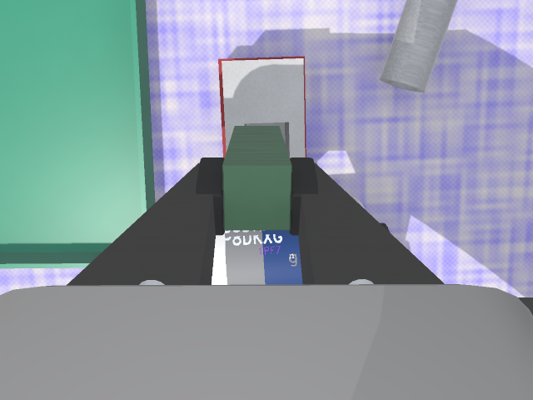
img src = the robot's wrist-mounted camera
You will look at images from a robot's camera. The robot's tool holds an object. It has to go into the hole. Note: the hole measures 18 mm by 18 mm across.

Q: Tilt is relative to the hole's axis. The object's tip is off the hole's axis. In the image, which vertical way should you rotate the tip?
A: Down
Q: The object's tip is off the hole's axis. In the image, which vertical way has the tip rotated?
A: Up
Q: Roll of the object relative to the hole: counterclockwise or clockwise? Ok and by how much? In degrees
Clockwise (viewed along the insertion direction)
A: Clockwise, 2 deg
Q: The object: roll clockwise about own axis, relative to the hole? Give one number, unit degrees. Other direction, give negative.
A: 2
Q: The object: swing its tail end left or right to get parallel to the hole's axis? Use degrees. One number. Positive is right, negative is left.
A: 0
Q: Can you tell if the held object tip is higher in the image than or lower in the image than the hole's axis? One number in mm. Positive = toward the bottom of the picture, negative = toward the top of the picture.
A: 0.1
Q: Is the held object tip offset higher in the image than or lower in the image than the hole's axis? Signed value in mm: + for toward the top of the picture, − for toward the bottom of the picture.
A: -0.1
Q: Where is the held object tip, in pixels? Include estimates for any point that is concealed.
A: (257, 147)
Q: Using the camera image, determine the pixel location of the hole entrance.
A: (267, 145)
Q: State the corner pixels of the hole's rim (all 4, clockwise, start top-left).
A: (244, 123), (288, 122), (289, 166), (246, 168)
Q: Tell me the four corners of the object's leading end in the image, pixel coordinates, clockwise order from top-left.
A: (234, 125), (279, 125), (278, 169), (235, 169)
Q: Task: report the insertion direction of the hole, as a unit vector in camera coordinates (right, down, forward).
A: [-0.02, -0.20, 0.98]
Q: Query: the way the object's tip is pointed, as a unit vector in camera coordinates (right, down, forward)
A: [-0.02, -0.29, 0.96]
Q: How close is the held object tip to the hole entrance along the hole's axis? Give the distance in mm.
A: Hard to tell when looking along the axis: about 6 to 27 mm. A side view would settle it.
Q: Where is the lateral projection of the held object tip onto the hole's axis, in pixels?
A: (267, 147)
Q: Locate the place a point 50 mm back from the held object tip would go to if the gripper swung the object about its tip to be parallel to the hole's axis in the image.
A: (256, 164)
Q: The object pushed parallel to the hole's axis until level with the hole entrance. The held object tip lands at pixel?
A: (257, 145)
